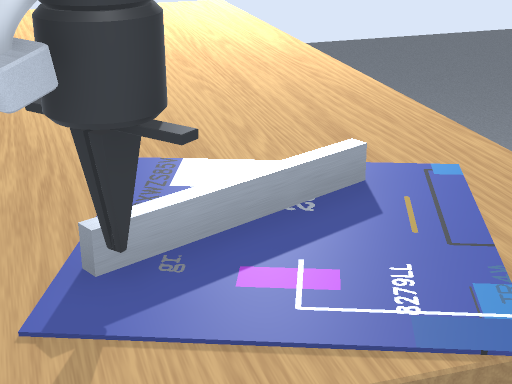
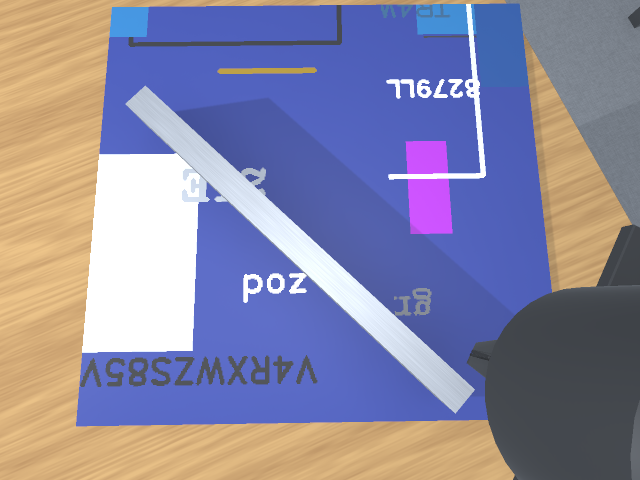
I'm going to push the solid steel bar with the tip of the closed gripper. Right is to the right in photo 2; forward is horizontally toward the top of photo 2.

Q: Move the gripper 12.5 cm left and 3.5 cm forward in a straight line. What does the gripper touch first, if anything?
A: The solid steel bar
